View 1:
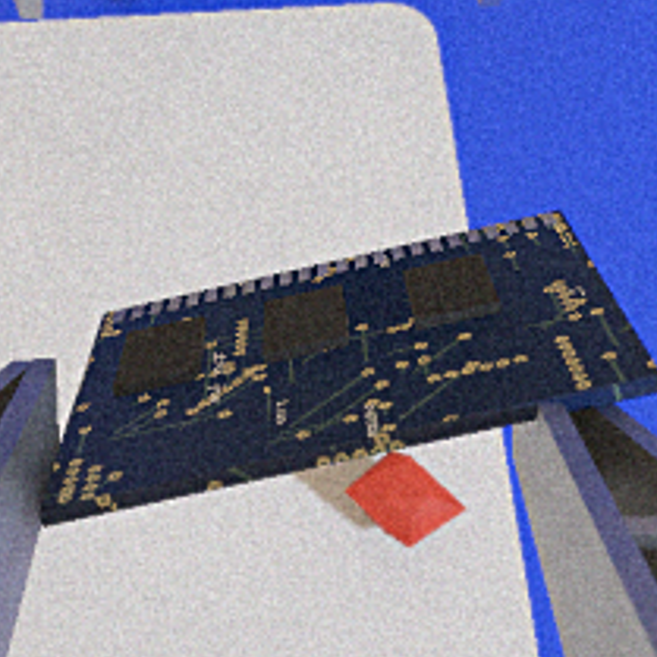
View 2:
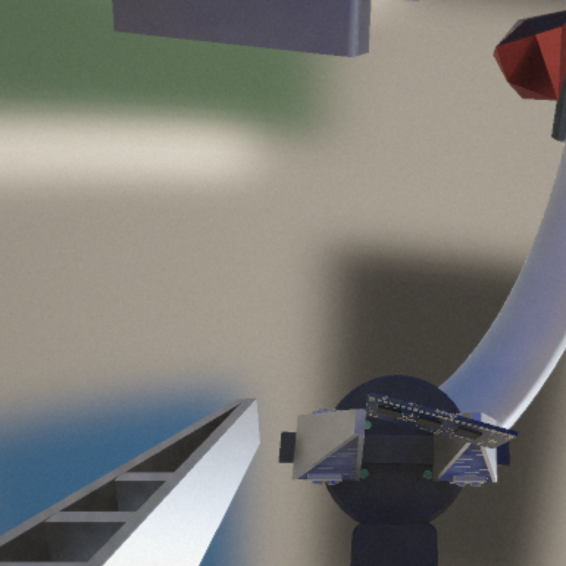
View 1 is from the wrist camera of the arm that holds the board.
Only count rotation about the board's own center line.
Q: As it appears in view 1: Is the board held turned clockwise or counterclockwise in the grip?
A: counterclockwise

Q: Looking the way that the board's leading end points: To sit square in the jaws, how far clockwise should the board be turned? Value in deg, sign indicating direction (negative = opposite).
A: 13

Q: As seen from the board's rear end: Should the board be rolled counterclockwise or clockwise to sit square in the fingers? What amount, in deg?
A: clockwise, 13°

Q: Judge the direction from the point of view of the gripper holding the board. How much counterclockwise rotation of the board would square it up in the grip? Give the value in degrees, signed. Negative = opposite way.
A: -13
